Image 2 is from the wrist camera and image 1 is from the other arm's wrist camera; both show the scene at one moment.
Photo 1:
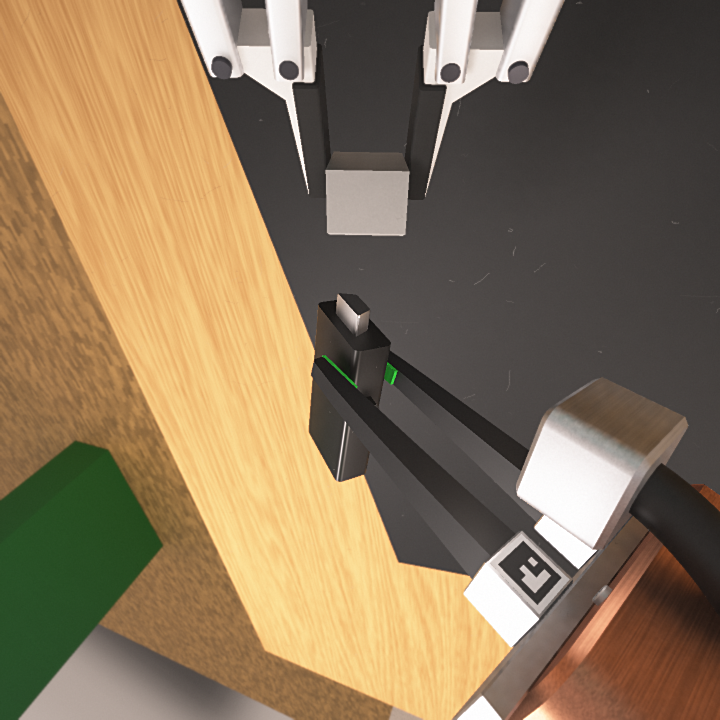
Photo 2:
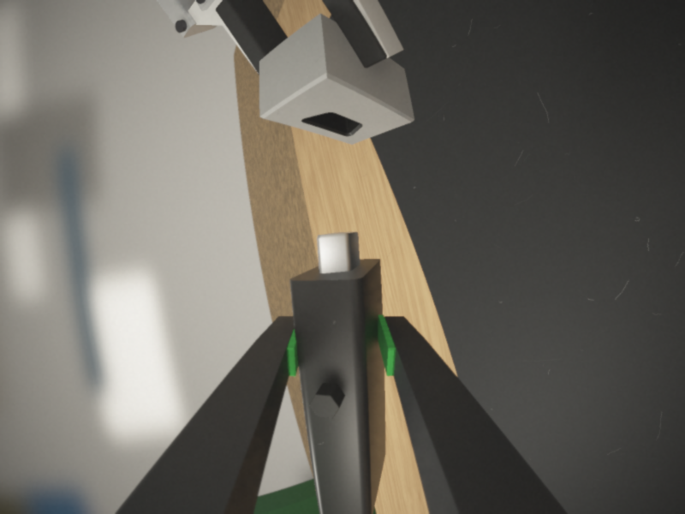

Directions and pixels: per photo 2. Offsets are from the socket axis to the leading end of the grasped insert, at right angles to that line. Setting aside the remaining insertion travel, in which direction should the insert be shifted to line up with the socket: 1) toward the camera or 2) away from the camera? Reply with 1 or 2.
2
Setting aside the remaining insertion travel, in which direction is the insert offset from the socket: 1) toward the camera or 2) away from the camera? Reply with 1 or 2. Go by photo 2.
1
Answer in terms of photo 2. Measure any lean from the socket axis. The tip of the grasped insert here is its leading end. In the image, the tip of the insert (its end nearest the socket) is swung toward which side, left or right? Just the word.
right
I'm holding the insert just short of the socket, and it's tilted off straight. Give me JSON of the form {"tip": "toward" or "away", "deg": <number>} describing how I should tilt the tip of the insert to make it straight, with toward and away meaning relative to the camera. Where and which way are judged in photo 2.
{"tip": "away", "deg": 7}
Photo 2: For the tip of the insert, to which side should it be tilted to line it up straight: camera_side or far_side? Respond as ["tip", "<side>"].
["tip", "far_side"]
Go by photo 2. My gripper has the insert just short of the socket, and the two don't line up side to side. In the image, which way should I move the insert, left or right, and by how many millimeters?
Right, 1.8 mm
